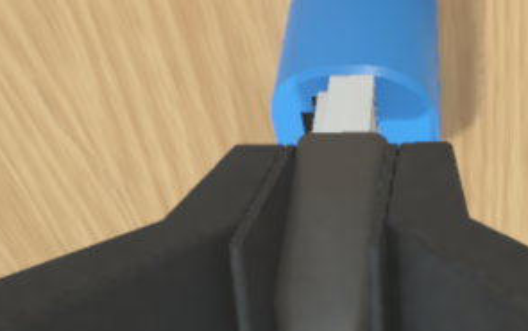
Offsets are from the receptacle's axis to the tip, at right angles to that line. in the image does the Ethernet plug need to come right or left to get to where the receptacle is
left

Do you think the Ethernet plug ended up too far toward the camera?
Yes

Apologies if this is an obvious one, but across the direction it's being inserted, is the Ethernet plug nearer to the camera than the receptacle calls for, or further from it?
nearer

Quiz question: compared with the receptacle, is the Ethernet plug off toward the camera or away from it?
Toward it
